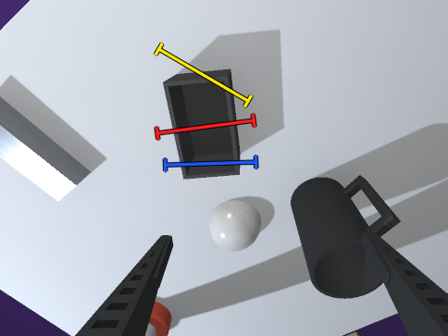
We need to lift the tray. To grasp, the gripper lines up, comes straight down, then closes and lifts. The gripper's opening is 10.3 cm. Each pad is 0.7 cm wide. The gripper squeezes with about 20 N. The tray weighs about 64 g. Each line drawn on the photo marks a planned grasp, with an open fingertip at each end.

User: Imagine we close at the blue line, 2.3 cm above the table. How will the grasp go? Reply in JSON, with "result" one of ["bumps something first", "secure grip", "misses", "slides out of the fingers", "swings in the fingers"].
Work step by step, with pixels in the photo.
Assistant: Open fingertips: (165, 164) and (255, 162)
Way in: clear.
The fingers overlap it by 2.2 cm from their tips.
Width at the pads: 5.9 cm
Once gripped, the pads press on it head-on.
Weight: about 64 g
Center of mass: (208, 121), 4.9 cm horizontally from the middle of where it's gripped
The pads can hold that.
Answer: {"result": "secure grip"}
